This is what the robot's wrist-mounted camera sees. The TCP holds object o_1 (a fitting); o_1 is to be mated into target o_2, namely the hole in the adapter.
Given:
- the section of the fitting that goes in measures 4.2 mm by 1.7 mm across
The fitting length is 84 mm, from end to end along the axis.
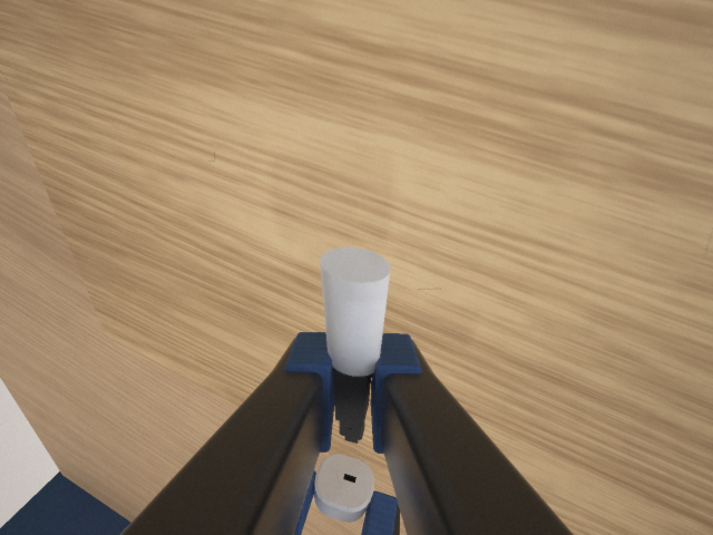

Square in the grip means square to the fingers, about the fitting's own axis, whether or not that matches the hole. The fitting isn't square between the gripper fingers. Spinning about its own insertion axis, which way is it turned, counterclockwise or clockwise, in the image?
clockwise
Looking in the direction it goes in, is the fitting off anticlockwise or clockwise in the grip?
clockwise
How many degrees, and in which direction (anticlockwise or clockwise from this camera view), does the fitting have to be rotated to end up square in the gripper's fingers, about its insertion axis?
14°, anticlockwise
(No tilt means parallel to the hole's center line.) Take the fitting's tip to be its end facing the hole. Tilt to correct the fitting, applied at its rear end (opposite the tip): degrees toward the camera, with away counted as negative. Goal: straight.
-4°
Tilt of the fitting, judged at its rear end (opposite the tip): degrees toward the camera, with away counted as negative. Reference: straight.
4°
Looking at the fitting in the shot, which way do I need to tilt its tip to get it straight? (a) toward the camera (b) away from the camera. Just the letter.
a
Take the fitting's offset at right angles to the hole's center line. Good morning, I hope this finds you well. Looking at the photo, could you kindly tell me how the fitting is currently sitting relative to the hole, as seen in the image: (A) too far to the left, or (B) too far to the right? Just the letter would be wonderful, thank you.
A
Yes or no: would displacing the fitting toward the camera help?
Yes
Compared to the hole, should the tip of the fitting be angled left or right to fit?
Left.
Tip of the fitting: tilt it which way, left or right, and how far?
4° to the left
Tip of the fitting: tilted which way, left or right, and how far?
4° to the right
